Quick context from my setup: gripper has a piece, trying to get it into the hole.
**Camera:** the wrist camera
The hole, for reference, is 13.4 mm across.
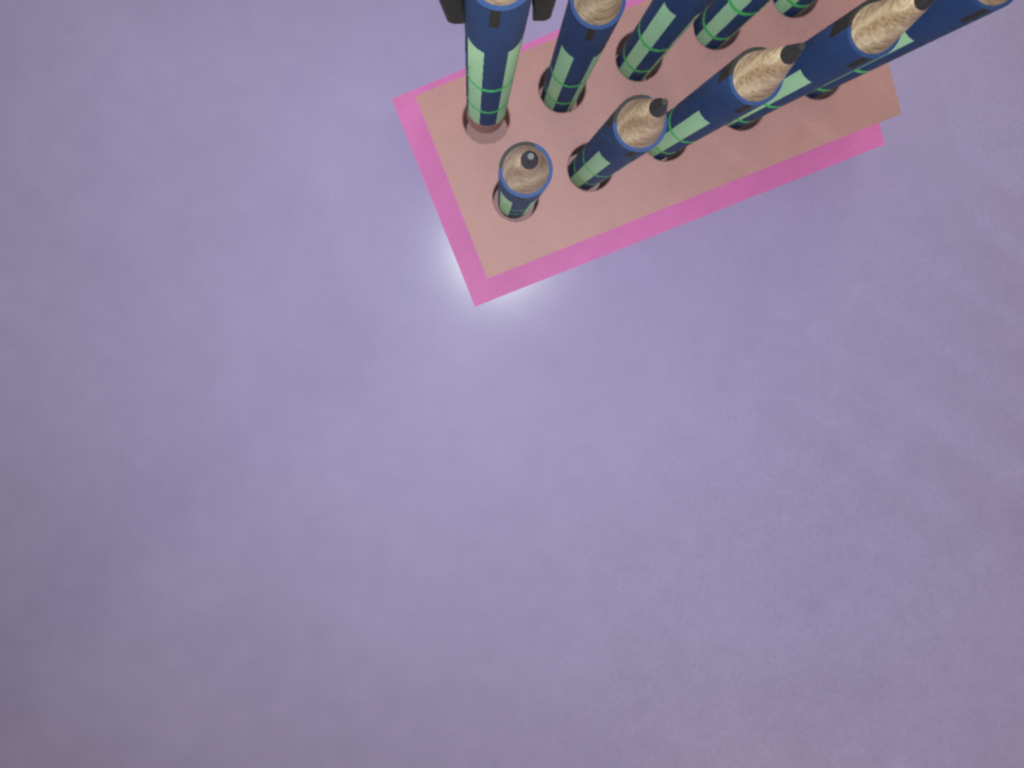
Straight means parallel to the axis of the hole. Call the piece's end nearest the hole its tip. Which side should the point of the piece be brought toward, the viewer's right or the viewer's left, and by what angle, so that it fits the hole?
The viewer's right, 2.2°
